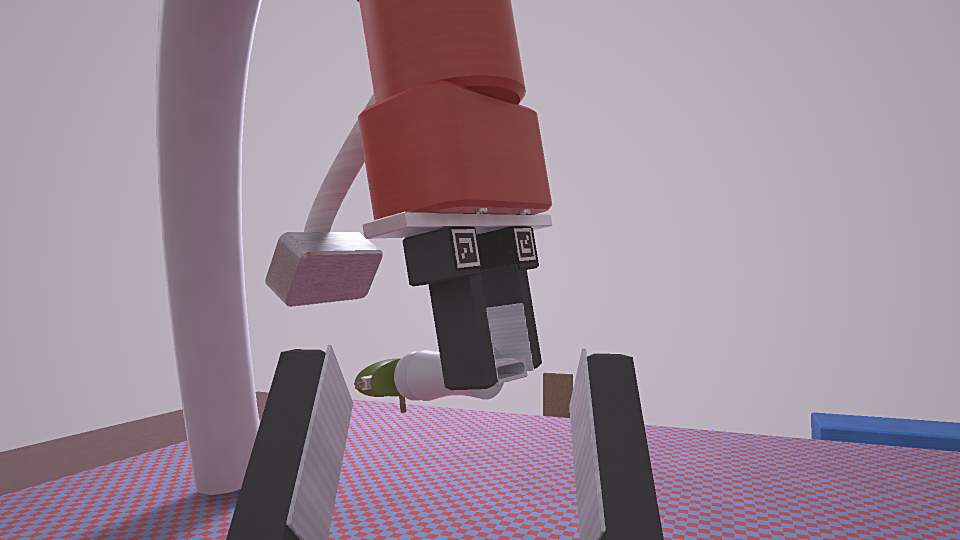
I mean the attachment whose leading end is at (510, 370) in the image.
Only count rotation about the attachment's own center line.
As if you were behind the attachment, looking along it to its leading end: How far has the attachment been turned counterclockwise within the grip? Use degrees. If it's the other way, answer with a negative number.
5
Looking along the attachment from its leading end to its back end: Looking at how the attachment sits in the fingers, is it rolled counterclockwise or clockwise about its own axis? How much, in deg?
Clockwise, 5°
